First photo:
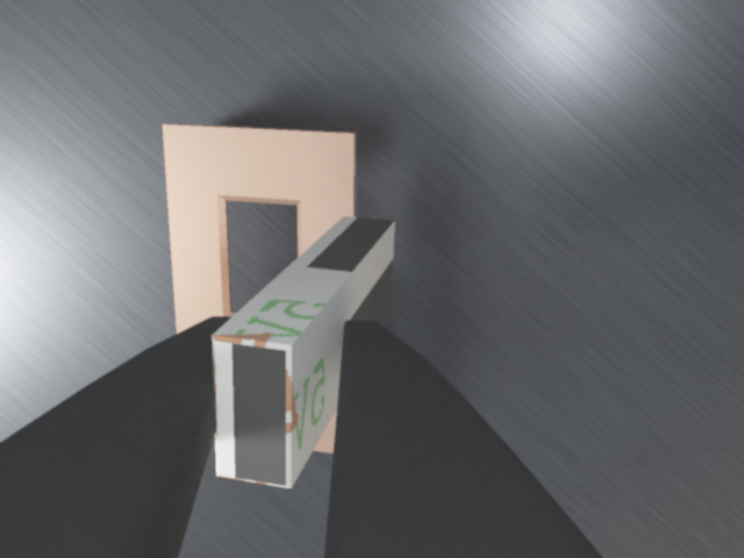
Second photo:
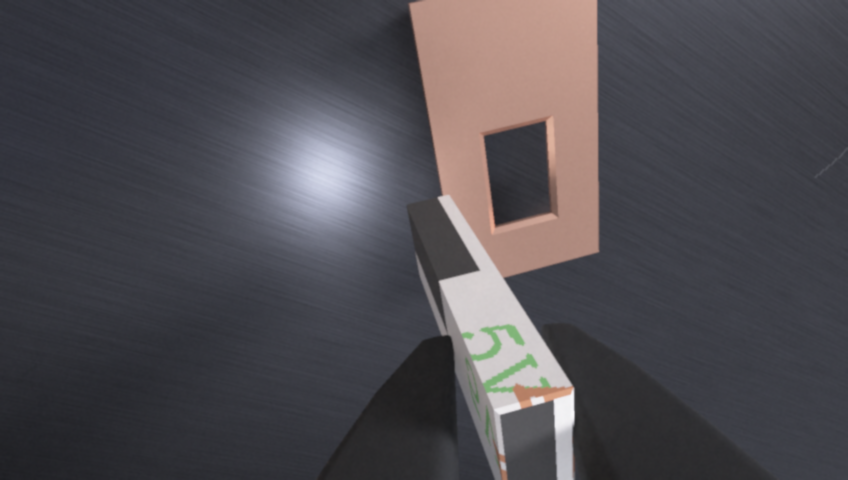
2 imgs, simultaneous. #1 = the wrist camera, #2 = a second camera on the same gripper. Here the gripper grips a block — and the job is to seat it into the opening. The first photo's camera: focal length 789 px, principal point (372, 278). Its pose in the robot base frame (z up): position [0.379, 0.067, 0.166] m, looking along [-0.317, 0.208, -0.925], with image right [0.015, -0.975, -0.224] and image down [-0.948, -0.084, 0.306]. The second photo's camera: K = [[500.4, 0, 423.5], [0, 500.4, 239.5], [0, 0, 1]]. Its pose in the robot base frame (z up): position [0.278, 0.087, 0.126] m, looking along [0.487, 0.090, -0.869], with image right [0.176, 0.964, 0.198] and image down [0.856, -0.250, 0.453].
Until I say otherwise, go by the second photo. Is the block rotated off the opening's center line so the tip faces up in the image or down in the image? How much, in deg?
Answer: 0°

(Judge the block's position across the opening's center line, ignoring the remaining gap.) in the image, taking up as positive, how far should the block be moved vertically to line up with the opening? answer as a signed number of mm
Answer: +8.8 mm

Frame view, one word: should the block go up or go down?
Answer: up

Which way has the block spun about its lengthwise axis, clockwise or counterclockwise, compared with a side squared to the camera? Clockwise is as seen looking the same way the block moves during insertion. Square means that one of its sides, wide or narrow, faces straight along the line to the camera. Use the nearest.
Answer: clockwise

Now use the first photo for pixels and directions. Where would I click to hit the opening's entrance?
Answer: (260, 261)

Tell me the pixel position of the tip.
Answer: (368, 266)

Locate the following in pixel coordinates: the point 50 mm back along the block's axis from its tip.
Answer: (281, 375)

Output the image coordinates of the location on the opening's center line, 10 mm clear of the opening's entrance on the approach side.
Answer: (243, 276)

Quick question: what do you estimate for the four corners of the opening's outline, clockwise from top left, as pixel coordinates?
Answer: (223, 201), (295, 206), (297, 321), (228, 314)

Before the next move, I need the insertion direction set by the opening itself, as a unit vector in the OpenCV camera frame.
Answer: [0.22, -0.31, 0.93]

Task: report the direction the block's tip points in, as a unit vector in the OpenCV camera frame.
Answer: [0.22, -0.31, 0.93]

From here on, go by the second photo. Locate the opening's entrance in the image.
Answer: (521, 178)

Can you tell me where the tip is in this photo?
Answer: (433, 235)

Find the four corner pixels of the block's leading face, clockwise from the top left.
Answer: (408, 205), (446, 196), (456, 264), (421, 272)

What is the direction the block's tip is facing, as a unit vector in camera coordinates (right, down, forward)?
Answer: [-0.20, -0.45, 0.87]

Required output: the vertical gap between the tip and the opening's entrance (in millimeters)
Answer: 9.8 mm

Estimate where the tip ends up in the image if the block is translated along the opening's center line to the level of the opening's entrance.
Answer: (425, 218)

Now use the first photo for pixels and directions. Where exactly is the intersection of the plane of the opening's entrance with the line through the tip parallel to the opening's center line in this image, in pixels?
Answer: (379, 252)

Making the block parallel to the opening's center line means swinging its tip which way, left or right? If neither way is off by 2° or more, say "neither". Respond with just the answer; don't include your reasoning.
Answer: neither
